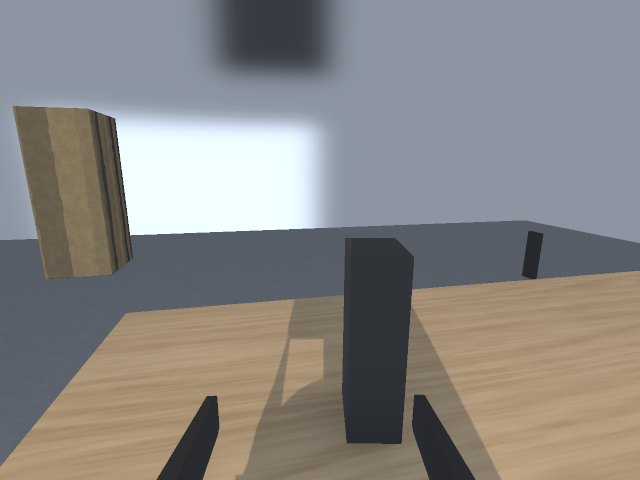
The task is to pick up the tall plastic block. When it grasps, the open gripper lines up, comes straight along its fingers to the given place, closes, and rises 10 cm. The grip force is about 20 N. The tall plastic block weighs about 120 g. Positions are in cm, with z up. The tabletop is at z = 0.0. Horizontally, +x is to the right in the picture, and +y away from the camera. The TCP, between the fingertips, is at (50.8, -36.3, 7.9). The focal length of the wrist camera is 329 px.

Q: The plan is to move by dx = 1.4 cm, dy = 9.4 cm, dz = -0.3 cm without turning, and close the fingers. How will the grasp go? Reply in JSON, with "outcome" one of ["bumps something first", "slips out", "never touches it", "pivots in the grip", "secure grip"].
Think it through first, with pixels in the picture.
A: Open fingertips: (294, 295) and (392, 294)
Their height above the table: 7.6 cm
Way in: a finger hits the tall plastic block at (407, 324).
Answer: {"outcome": "bumps something first"}

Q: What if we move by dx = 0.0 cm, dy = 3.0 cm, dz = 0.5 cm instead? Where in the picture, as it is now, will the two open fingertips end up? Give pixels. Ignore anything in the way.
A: (241, 341) and (391, 341)

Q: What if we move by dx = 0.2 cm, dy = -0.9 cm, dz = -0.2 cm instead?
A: (214, 444) and (428, 442)

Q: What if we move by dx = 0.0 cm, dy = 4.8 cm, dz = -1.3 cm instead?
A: (253, 355) and (380, 355)

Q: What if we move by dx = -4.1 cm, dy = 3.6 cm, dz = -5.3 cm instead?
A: (156, 456) and (287, 455)
